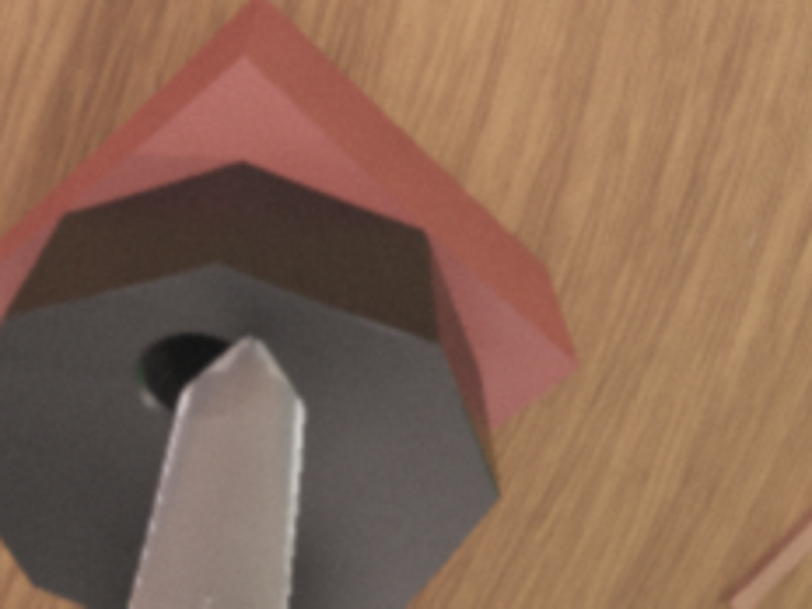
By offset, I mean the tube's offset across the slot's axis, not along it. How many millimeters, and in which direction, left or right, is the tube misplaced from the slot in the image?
8.1 mm, right
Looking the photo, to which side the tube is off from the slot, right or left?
Right
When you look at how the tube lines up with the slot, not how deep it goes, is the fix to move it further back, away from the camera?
Yes
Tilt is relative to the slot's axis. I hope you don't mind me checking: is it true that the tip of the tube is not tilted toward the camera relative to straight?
No
